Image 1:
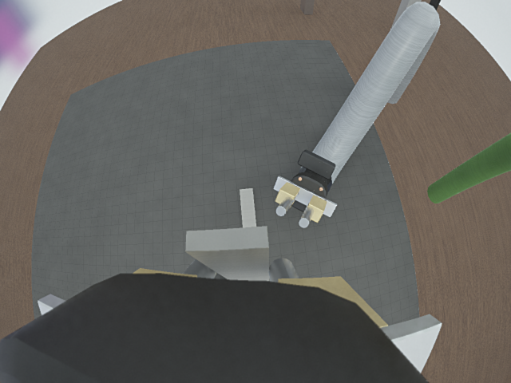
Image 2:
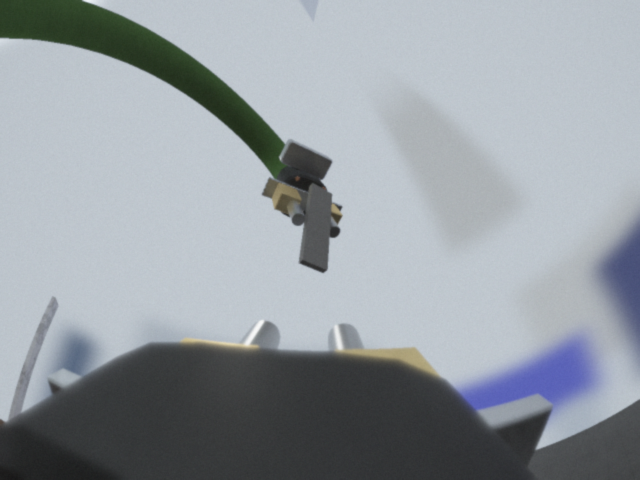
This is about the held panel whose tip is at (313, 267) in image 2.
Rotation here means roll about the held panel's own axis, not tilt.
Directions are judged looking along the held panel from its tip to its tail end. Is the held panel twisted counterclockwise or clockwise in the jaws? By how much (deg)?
clockwise, 5 deg
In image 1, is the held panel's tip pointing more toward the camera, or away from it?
away
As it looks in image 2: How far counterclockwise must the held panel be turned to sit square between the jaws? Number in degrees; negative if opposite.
+5
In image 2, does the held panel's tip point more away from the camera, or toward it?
toward
